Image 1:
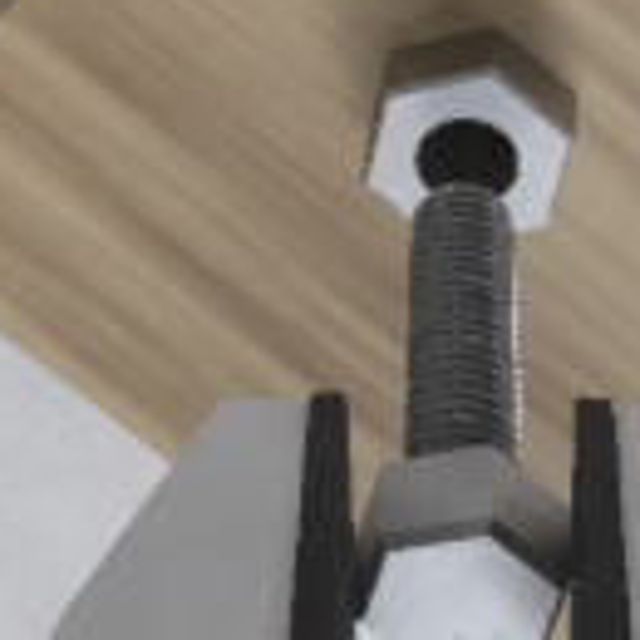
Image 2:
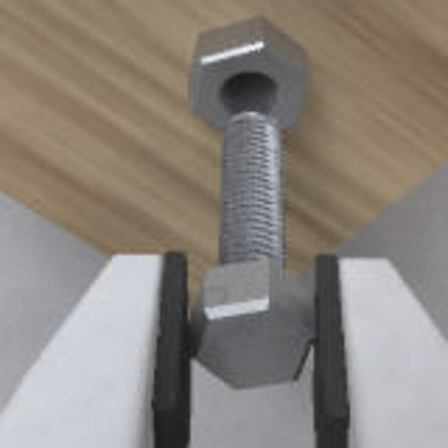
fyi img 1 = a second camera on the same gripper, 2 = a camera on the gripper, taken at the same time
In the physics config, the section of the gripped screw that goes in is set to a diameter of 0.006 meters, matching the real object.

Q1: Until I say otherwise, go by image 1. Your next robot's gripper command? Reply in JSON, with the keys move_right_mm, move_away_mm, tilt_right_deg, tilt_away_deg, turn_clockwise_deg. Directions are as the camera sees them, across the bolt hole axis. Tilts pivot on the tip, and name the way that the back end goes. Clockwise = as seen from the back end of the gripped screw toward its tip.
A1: {"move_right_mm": 0.0, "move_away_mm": 0.1, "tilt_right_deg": -3, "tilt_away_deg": -2, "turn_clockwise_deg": 0}
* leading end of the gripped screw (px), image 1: (462, 222)
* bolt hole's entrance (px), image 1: (467, 162)
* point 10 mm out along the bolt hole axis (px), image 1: (457, 265)
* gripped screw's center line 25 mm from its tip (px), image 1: (461, 557)
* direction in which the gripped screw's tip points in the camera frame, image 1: [0.08, -0.46, 0.88]
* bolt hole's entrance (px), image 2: (249, 95)
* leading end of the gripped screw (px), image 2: (252, 134)
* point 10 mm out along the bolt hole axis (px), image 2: (254, 160)
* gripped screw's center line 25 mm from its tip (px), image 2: (251, 322)
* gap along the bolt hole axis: 6.1 mm
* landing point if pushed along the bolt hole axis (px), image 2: (248, 96)
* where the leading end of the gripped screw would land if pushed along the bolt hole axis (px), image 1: (467, 161)
